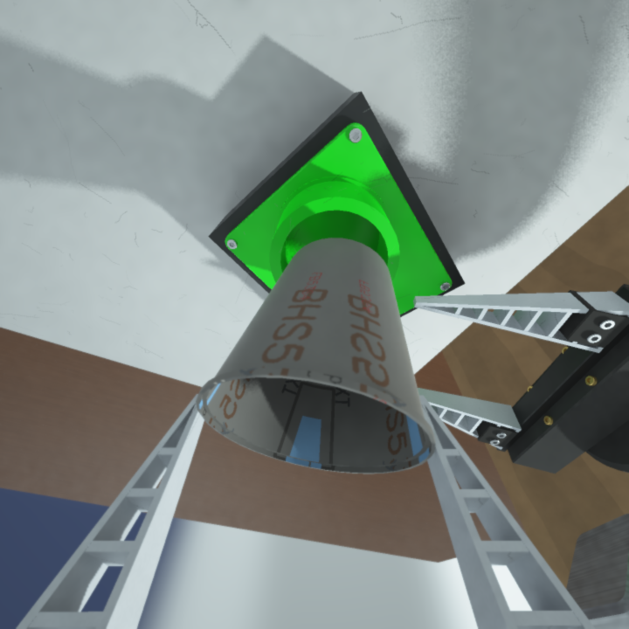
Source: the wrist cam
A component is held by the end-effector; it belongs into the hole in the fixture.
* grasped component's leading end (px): [337, 283]
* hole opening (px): [333, 264]
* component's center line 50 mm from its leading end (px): [322, 366]
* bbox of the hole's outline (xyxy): [280, 210, 387, 307]
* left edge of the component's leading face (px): [288, 281]
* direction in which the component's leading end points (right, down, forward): [0.17, -0.72, 0.67]
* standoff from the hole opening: 16 mm
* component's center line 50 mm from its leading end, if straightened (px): [342, 355]
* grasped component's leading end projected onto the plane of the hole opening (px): [336, 268]
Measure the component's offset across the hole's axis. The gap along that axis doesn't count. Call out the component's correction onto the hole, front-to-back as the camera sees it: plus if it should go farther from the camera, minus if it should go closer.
-3 mm
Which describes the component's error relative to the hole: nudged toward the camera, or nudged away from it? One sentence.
It's nudged away from the camera.
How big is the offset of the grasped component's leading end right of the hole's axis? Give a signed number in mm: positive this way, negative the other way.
+1
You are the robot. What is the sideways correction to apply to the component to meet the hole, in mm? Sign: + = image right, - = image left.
-1 mm
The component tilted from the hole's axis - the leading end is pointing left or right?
right
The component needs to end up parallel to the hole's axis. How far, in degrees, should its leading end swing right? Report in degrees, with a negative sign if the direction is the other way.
-9
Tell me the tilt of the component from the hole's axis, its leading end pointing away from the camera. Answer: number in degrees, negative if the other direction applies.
-8
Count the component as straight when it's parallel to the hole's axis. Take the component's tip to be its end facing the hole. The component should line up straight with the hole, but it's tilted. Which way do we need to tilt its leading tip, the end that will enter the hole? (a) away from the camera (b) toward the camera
a
